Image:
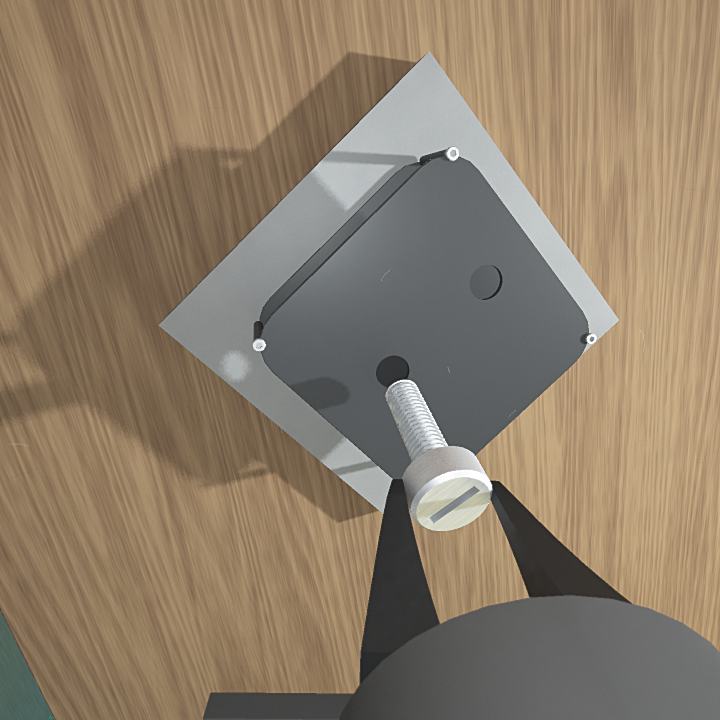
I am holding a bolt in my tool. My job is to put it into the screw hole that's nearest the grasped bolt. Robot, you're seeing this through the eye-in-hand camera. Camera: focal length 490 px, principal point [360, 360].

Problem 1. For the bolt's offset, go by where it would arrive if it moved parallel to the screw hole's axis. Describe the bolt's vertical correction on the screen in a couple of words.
Move it up
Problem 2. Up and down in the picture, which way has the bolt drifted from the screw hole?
Down
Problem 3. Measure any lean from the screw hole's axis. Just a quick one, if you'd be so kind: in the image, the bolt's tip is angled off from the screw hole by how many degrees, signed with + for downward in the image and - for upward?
-15°
